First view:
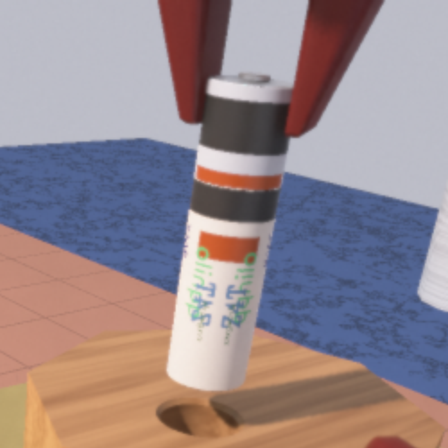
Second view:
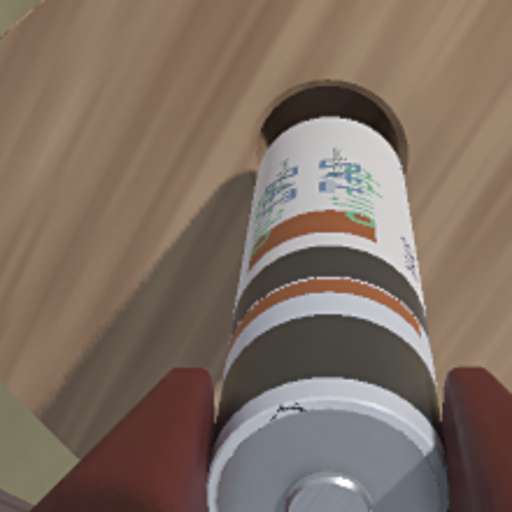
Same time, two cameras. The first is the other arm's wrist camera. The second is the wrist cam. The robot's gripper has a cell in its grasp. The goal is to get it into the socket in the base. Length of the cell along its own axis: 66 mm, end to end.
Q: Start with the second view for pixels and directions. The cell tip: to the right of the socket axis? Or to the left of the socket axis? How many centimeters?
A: Right, 0.03 cm
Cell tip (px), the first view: (205, 375)
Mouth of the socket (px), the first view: (200, 416)
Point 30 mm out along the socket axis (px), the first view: (219, 298)
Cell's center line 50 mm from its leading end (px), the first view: (241, 157)
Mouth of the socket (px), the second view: (327, 157)
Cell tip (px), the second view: (330, 186)
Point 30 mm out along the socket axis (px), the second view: (328, 250)
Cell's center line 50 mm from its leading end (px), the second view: (329, 398)
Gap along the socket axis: 1.08 cm
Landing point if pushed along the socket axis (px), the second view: (330, 157)
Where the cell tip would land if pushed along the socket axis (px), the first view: (198, 416)
